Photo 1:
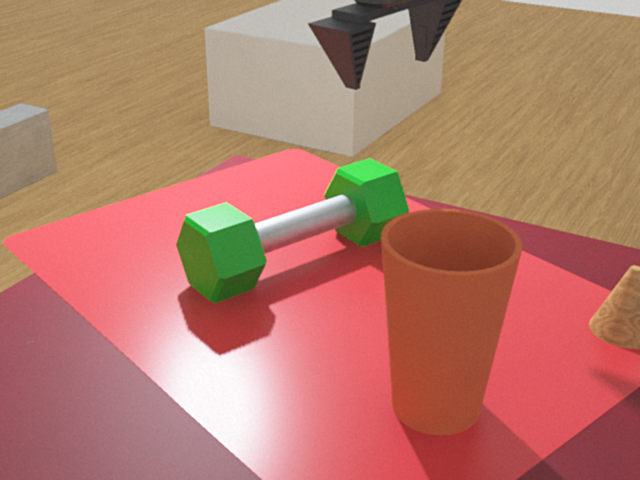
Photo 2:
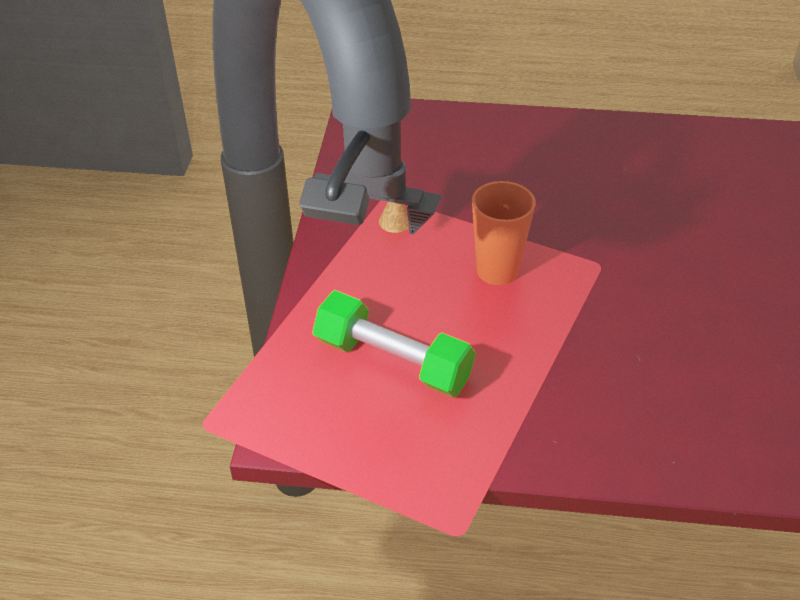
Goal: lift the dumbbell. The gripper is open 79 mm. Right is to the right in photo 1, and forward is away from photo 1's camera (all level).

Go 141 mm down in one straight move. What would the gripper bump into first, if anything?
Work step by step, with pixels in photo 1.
Path of the gripper's tip: (389, 73) to (380, 249)
Height above the table: 153 mm to 12 mm
After 120 mm, a finger hits the dumbbell at (408, 205).
Answer: The dumbbell
